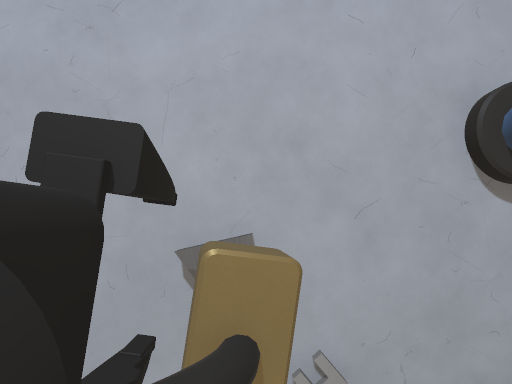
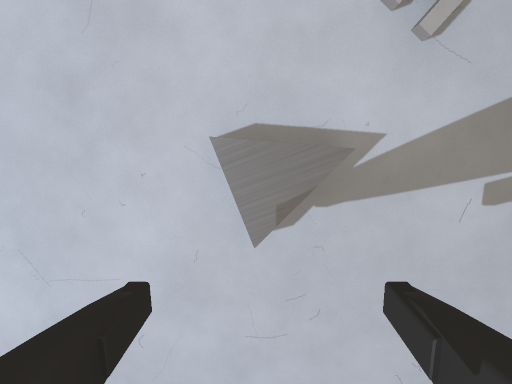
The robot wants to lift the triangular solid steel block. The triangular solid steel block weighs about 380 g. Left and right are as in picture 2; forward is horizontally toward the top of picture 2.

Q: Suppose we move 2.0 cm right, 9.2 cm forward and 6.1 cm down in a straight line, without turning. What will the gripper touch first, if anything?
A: Nothing
